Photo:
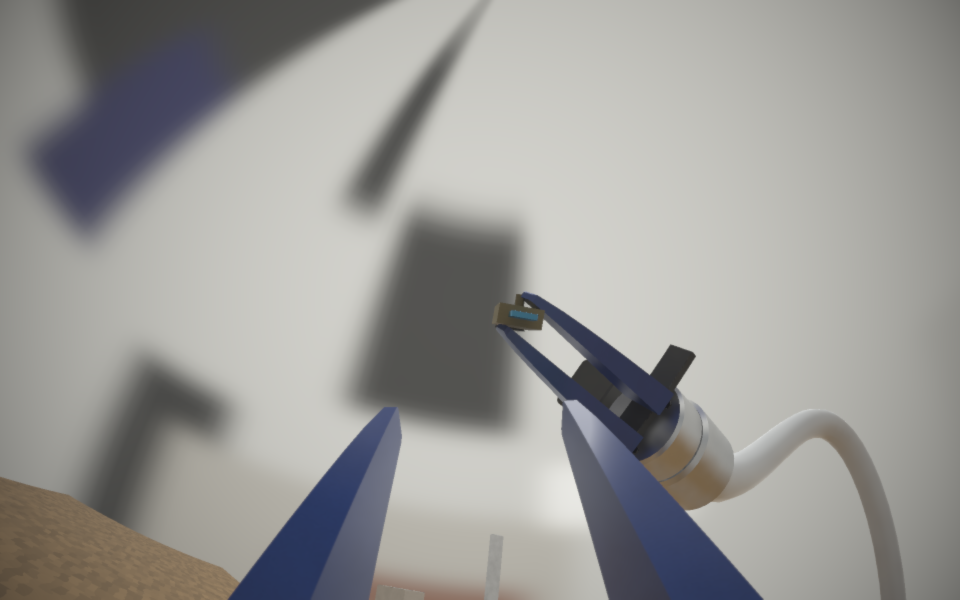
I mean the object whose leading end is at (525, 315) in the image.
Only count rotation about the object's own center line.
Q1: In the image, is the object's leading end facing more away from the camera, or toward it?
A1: Toward

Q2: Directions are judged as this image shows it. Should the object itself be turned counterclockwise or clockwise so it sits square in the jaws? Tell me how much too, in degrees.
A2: Clockwise, 28 degrees

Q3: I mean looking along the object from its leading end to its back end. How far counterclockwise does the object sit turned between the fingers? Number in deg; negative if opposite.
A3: 28
